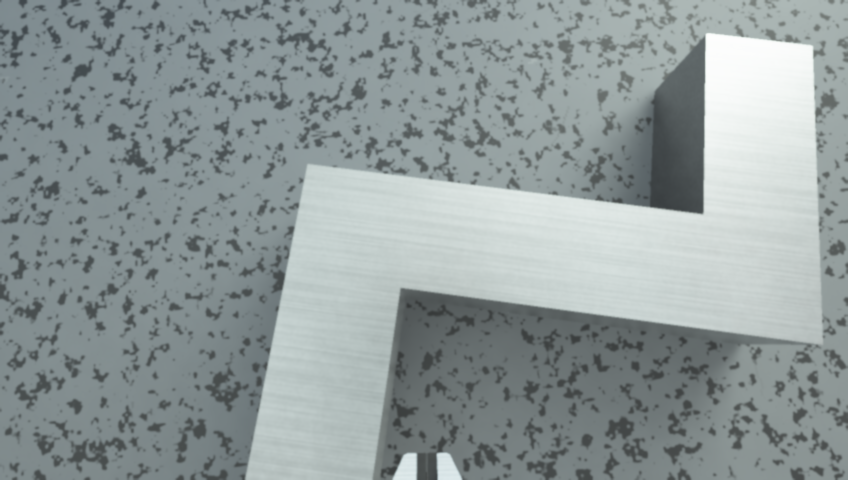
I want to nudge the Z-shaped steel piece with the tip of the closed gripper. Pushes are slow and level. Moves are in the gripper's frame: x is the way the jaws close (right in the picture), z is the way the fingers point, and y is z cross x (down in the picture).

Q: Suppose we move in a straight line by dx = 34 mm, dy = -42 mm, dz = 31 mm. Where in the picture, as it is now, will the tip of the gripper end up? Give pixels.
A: [547, 253]

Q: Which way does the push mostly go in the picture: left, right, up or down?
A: up

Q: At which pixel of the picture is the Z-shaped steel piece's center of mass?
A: [539, 260]

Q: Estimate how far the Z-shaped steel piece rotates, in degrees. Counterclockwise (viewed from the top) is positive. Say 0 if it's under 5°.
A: 0
